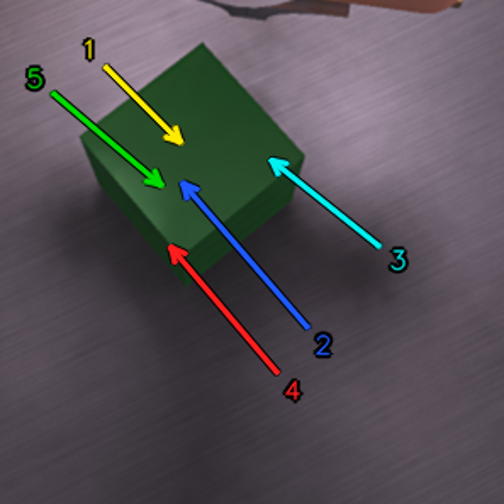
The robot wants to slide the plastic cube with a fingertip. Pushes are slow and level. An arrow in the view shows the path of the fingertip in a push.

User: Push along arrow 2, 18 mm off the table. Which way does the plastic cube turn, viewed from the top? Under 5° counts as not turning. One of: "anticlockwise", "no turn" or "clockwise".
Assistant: clockwise
